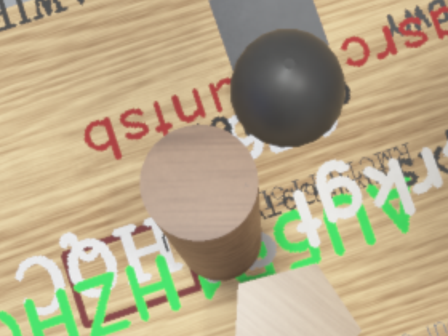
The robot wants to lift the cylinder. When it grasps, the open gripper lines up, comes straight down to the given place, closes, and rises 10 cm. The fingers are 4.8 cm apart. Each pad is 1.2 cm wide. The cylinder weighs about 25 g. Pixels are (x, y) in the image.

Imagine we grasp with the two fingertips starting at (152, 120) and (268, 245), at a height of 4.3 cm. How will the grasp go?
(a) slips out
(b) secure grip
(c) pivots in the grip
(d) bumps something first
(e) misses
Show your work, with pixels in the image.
Way in: clear.
The fingers overlap it by 2.2 cm from their tips.
Width at the pads: 2.8 cm
Once gripped, the pads press on it head-on.
Weight: about 25 g
Center of mass: (211, 215), 0.5 cm horizontally from the middle of where it's gripped
The pads can hold that.
Answer: b
